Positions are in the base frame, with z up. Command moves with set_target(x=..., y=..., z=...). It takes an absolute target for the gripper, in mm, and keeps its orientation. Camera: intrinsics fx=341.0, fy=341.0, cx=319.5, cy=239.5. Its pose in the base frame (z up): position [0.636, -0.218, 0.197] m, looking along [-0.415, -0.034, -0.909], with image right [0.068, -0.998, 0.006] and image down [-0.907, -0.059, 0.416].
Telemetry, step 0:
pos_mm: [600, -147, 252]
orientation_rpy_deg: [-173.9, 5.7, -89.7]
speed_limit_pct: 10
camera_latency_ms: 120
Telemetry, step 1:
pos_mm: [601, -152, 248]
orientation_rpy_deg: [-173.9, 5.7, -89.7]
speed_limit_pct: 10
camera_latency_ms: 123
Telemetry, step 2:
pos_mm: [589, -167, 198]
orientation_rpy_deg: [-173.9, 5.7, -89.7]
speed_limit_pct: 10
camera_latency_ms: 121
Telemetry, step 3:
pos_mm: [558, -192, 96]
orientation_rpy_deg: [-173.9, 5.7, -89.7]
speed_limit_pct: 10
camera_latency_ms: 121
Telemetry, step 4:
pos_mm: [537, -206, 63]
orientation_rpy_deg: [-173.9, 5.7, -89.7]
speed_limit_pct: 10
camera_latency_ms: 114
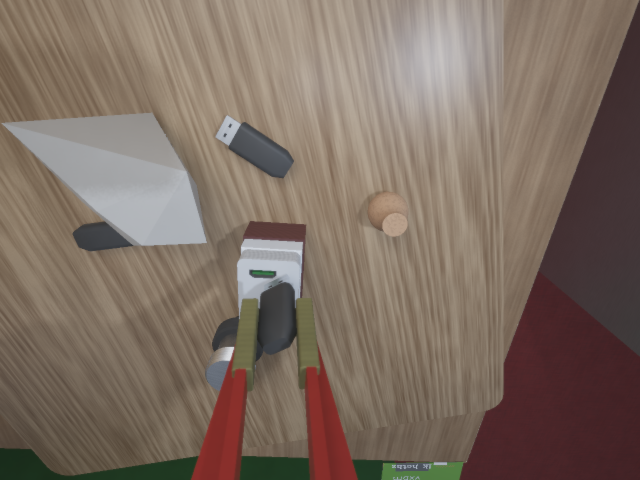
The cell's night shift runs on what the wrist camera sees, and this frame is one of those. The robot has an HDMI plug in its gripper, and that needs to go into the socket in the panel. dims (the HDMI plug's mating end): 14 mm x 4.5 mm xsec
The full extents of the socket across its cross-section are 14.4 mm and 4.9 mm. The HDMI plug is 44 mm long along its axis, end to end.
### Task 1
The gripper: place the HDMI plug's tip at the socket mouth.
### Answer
set_target(x=541, y=-198, z=62)
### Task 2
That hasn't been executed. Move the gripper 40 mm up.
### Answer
set_target(x=537, y=-206, z=103)
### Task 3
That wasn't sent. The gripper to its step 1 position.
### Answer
set_target(x=601, y=-152, z=248)
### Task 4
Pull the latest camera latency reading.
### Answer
114 ms
